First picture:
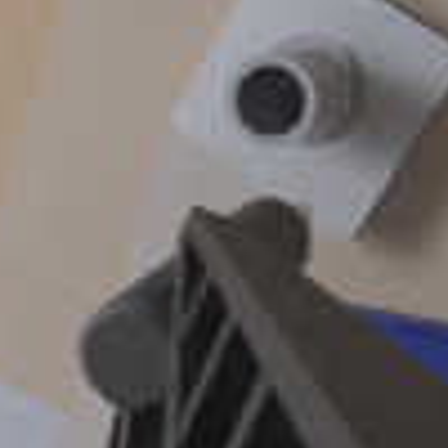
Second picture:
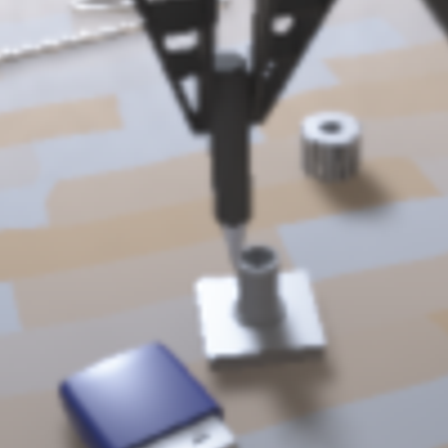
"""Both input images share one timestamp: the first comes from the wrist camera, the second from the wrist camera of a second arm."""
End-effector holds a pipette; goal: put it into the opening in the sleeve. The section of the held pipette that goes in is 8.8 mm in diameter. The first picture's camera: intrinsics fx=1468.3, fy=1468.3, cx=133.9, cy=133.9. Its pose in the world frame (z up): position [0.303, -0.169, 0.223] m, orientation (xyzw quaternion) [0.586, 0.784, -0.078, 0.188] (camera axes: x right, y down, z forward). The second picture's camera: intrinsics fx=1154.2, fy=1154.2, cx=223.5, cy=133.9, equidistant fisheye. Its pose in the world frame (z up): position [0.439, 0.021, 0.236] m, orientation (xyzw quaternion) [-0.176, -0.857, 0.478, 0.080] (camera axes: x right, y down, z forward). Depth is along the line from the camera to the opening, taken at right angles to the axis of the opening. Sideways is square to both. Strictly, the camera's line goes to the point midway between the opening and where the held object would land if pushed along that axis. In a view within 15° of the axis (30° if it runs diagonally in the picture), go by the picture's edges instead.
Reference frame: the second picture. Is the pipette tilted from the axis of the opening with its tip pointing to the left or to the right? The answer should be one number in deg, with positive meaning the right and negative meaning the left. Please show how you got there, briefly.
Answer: Tip at [236, 268]
50 mm back along its center line: [228, 121]
If it were straight, that would be at [231, 114]
The difference has a component of 3.1 px to the left
At about 3.96 px/mm, that's 3.1 / 3.96 = 0.8 mm
Its back end leans asin(0.8 / 50) = 1° that way, so its tip points to the right
Final answer: +1
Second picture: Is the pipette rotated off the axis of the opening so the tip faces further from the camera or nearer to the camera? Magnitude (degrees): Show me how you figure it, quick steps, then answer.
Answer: If it were straight, the pipette would be seen about 51° from end-on
It's seen about 47° from end-on
Its back end leans 51 - 47 = 4° nearer to the camera, so its tip points further from the camera
Final answer: 4° further
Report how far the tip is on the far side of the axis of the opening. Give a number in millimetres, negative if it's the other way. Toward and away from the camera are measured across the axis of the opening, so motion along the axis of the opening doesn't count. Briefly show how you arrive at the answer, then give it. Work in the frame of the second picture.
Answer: The second picture: tip at [236, 268], opening at [257, 257]
The first picture: tip at [306, 208], opening at [270, 101]
Let g be the gap along the axis, d the offset away from the second picture's camera, and s the offset to the right in the second picture
s ≈ -6.2 mm
In the second picture it looks -3.0 mm out along the axis: 0.79 g + 0.62 d + 0.01 s = -3.0
In the first picture it looks 15.1 mm across the axis (down is positive): -0.8 d - 0.6 s = 15.1
Solving: g = 7.4 mm, d = -14.2 mm
Final answer: -14.2
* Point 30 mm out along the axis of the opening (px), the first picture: [195, 120]
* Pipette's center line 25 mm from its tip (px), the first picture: [257, 250]
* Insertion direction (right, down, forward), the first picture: [0.39, -0.10, 0.92]
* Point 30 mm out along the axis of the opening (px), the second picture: [256, 171]
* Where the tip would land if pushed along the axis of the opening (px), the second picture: [237, 288]
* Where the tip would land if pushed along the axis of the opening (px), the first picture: [321, 200]
